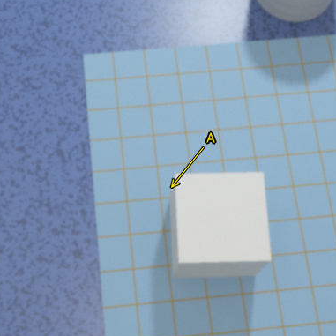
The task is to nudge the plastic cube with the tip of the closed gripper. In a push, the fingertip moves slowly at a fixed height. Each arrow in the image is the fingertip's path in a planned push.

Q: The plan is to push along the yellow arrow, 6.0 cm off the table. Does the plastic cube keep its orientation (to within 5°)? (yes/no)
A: no

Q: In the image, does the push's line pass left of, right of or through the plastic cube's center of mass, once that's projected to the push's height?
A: Left of it

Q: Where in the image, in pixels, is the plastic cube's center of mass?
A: [216, 226]
